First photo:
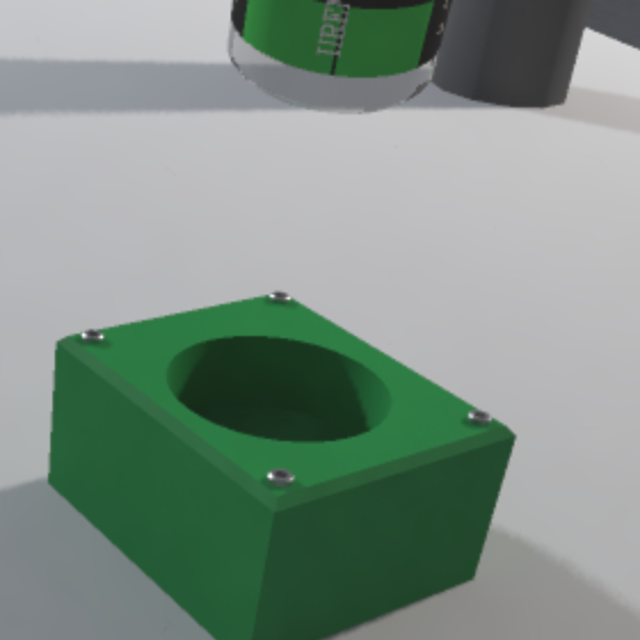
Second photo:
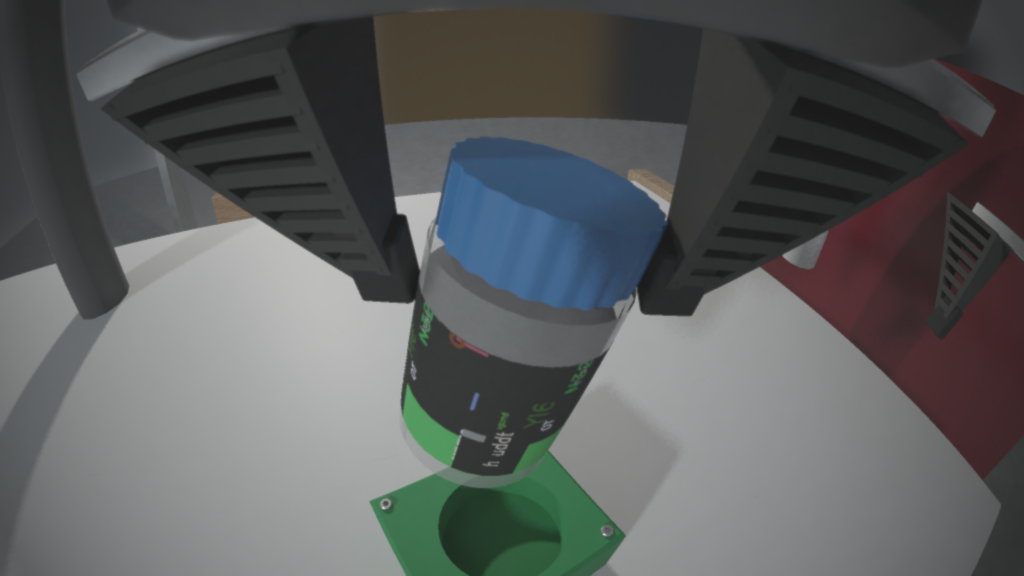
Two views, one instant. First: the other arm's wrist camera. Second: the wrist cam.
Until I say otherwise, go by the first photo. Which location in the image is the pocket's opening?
(278, 385)
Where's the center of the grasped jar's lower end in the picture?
(327, 66)
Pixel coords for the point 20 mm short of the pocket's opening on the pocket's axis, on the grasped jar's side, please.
(294, 291)
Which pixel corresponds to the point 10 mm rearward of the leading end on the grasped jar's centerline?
(338, 11)
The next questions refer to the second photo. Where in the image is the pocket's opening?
(502, 525)
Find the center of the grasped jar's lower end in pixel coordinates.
(474, 424)
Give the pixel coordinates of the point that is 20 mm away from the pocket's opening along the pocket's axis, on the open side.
(503, 500)
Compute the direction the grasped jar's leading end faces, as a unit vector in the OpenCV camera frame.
[-0.27, 0.79, 0.54]
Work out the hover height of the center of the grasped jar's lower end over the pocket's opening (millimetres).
60 mm
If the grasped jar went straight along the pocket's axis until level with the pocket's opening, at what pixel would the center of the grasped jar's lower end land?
(479, 522)
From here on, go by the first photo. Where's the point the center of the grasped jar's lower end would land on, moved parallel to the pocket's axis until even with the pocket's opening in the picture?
(277, 367)
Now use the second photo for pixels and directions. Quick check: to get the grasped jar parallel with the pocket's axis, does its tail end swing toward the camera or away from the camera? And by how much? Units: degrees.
away, 1 degree
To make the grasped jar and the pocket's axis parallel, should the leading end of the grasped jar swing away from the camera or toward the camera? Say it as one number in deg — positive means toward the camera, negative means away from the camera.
1
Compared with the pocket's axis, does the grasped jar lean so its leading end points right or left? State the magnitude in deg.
left, 13 degrees
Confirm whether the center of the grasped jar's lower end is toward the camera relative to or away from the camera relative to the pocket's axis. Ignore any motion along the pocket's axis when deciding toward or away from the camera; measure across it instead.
away
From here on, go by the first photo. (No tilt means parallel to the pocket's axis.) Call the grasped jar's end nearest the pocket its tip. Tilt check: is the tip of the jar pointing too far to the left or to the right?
left
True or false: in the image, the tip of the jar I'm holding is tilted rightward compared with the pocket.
False
